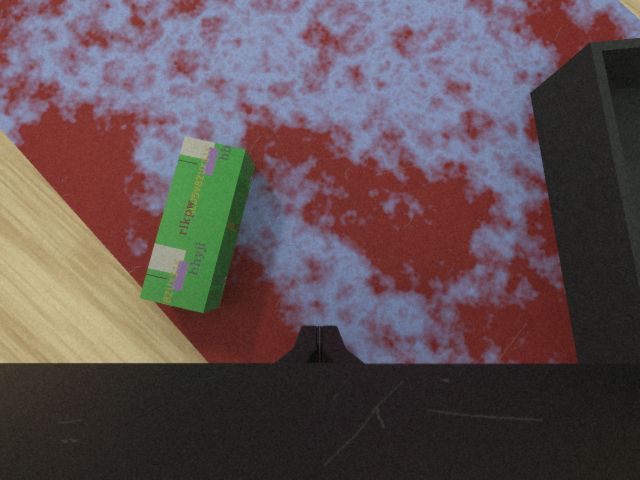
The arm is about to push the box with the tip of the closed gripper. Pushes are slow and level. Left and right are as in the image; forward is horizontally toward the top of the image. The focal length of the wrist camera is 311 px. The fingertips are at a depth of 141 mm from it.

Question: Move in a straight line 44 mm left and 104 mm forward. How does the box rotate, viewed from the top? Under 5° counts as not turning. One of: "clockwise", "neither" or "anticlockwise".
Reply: anticlockwise

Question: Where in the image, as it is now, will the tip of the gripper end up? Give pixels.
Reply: (229, 121)

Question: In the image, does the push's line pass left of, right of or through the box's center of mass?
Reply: Right of it
